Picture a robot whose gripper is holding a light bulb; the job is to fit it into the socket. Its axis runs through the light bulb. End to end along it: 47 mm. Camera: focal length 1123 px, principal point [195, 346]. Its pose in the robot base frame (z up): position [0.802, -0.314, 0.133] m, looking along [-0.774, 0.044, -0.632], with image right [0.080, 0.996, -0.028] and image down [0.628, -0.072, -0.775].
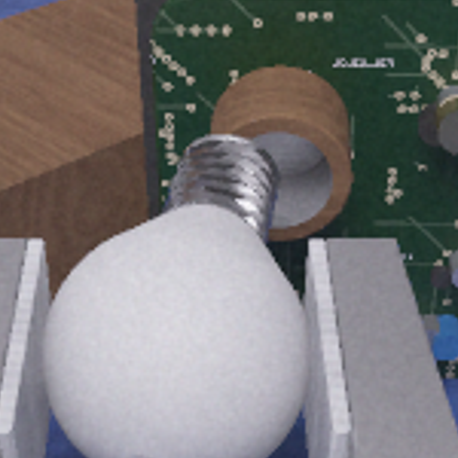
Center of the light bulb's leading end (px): [230, 172]
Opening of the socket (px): [277, 181]
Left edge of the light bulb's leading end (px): [180, 164]
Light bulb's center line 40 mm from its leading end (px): [160, 412]
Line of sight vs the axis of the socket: 31°
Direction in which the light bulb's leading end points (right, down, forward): [0.21, -0.76, 0.61]
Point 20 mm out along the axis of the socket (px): [274, 263]
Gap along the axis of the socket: 7.7 mm
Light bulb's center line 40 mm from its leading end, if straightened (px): [210, 366]
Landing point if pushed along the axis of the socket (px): [233, 143]
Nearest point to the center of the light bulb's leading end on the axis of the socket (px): [276, 211]
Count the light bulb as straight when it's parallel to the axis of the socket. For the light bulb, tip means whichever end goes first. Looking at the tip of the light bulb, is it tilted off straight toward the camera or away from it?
Toward
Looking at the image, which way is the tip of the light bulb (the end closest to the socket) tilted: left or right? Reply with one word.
right
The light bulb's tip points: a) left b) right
b
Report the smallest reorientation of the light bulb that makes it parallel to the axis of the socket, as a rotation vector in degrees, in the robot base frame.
[-2, -11, 8]
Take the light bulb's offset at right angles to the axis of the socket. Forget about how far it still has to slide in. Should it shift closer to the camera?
No
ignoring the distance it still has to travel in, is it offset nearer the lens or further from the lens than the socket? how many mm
nearer the lens, 5.6 mm
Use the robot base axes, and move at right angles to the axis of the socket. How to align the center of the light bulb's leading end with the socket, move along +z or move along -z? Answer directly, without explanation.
-z
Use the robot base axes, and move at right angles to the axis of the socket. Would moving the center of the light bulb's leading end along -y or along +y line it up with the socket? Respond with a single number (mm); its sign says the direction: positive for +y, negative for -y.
+6.2
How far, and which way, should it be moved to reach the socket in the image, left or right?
6.6 mm right
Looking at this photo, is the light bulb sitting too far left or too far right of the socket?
It's sitting too far left.
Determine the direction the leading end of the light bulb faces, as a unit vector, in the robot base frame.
[-0.94, 0.29, 0.19]
